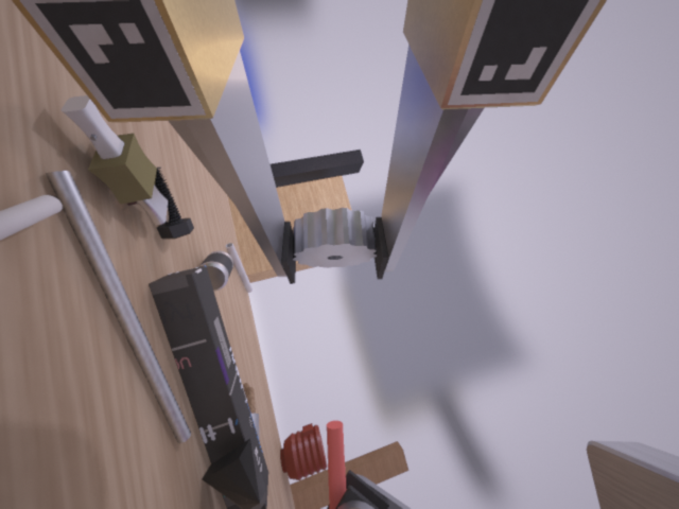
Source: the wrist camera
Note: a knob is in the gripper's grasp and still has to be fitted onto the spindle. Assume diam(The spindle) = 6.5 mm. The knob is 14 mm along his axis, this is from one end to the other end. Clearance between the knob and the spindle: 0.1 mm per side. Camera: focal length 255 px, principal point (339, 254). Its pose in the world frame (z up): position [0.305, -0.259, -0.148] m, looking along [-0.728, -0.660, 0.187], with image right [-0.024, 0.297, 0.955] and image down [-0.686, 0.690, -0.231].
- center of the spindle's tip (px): (334, 424)
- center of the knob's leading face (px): (335, 257)
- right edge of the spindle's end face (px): (343, 423)
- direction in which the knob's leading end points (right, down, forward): [0.05, 0.96, -0.29]
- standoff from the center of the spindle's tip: 65.2 mm
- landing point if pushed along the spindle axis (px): (343, 425)

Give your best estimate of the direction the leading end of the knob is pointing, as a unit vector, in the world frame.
[-0.44, 0.87, -0.22]

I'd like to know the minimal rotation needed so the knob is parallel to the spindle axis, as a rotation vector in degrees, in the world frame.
[0, 2, 8]

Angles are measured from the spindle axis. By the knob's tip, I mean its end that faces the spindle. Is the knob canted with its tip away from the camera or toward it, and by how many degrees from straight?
Tip toward the camera, 8°

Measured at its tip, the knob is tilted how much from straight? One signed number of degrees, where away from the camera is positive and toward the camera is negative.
-8°

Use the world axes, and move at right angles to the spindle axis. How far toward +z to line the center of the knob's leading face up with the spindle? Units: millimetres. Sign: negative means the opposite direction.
-3.0
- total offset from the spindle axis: 3.4 mm
